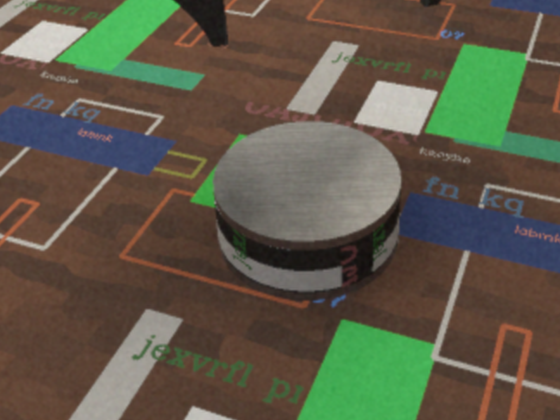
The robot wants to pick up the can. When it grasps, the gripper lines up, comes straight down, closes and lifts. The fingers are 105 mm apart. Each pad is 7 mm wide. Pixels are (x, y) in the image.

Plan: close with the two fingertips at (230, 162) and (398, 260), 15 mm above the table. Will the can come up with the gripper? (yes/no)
yes
